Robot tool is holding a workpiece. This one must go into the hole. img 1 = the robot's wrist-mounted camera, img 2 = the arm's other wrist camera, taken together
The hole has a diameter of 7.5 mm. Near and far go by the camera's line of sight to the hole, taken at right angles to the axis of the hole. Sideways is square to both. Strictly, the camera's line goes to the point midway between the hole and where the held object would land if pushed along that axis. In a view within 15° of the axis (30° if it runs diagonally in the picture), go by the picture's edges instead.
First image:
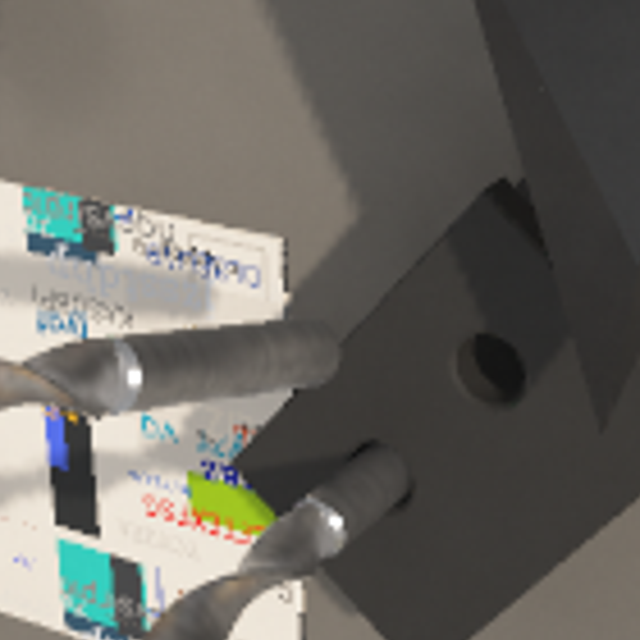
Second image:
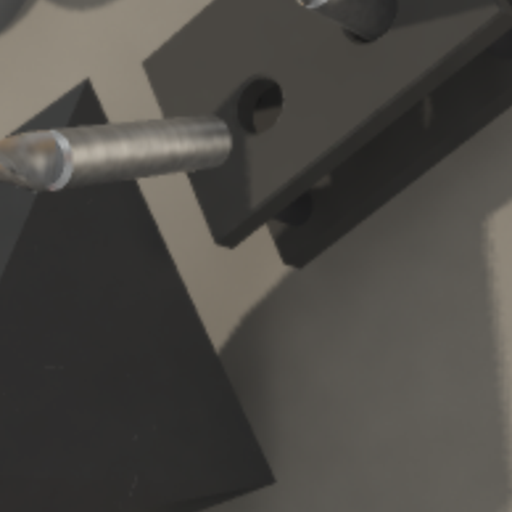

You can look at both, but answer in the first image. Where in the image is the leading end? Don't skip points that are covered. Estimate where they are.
[316, 350]

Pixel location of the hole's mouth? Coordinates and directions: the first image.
[487, 371]

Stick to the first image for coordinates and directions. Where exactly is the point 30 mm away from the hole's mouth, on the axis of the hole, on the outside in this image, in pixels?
[317, 510]

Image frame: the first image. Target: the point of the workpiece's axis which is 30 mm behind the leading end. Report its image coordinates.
[80, 379]

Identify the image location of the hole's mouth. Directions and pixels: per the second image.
[257, 104]

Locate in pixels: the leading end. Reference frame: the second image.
[213, 140]

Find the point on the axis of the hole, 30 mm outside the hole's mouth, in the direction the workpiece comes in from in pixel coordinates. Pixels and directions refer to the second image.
[97, 37]

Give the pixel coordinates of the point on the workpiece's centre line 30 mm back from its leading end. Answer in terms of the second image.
[26, 162]

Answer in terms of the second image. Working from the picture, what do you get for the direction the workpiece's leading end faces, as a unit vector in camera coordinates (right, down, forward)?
[0.56, -0.02, 0.83]

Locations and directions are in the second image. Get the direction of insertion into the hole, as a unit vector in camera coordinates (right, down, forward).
[0.57, 0.28, 0.77]

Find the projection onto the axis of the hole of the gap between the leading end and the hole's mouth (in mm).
15.8 mm

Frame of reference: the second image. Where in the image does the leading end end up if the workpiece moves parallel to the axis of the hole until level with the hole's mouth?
[293, 170]

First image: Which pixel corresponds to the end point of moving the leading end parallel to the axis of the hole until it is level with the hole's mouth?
[405, 289]

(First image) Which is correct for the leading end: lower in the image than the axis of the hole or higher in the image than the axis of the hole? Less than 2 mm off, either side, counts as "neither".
higher

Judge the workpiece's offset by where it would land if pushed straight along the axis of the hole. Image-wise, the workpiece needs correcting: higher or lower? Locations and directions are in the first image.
Lower

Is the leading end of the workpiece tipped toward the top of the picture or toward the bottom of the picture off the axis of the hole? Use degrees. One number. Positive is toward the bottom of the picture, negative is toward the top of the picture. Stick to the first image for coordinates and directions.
16

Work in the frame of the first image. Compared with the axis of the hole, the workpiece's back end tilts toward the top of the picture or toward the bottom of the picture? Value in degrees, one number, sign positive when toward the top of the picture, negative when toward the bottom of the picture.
16

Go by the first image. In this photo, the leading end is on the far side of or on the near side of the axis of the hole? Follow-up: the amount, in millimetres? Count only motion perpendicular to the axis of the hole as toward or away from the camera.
far side, 2.0 mm

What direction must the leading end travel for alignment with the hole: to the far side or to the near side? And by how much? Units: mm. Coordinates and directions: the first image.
near side, 2.0 mm
